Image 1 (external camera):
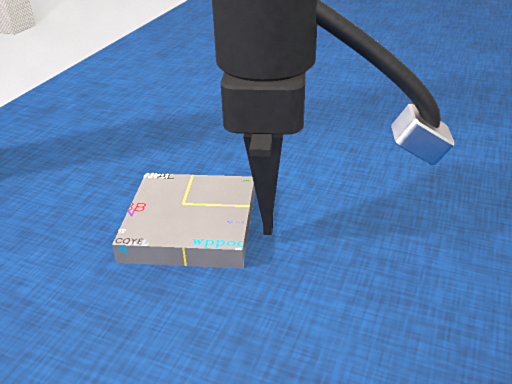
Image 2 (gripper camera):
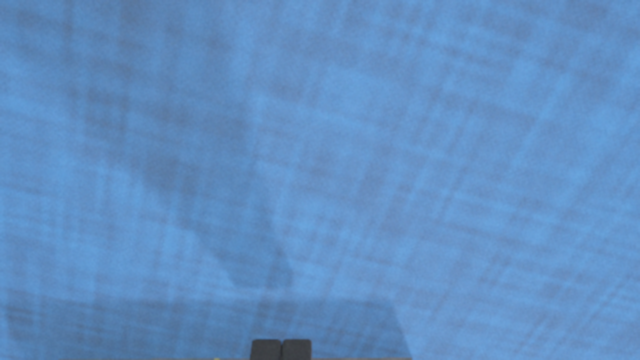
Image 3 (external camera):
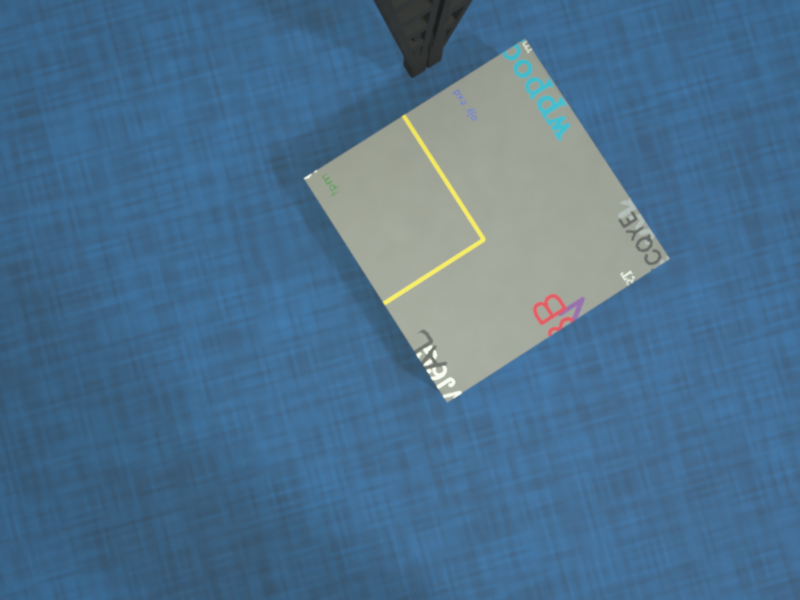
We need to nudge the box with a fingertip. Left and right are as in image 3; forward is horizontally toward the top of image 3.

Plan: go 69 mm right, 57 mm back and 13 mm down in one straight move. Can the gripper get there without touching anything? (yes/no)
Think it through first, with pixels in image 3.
Path of the gripper's tip: (422, 62) to (569, 200)
Height above the table: 12 mm to -2 mm
After 15 mm, a finger hits the box at (443, 90).
Answer: no
